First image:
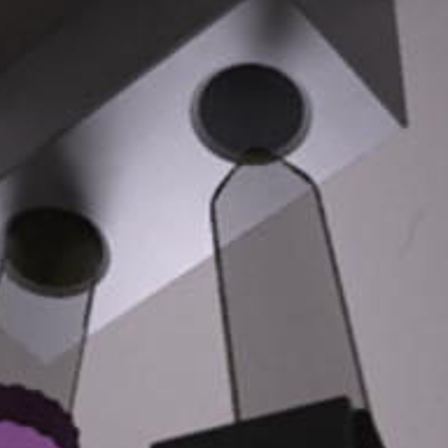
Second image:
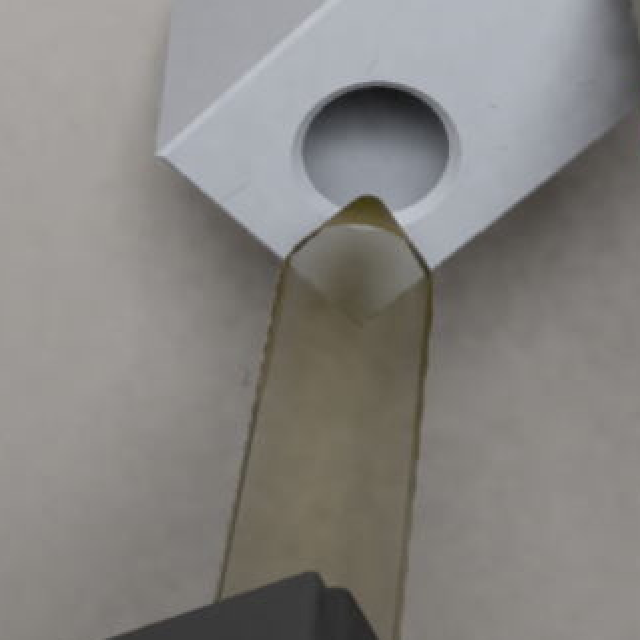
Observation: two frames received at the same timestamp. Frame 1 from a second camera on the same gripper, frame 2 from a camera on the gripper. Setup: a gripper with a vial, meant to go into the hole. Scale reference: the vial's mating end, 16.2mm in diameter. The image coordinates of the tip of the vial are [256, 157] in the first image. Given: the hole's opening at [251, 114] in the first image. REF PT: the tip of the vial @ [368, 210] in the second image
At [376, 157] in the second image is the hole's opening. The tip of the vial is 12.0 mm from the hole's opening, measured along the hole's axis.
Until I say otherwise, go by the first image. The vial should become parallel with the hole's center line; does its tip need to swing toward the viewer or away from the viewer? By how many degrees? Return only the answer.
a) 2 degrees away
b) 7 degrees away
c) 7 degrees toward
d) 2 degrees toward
d
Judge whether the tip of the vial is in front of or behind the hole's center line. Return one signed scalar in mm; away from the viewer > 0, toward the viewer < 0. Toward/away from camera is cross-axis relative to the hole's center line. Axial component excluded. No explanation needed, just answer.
0
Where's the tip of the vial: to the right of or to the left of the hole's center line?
Right
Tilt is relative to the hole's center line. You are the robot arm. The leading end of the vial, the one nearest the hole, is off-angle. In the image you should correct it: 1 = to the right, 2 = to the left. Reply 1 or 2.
1
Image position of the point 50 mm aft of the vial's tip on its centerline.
[293, 364]
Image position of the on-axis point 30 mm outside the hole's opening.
[244, 223]
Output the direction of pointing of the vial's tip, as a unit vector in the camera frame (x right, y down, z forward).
[-0.12, -0.57, 0.81]
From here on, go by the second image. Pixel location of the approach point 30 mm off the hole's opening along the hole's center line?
[386, 306]
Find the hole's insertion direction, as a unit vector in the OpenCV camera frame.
[0.00, -0.60, 0.80]
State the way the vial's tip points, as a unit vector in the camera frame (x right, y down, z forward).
[0.11, -0.63, 0.77]
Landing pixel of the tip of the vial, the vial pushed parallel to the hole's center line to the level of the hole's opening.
[365, 155]
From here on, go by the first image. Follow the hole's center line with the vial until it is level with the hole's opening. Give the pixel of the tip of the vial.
[258, 116]
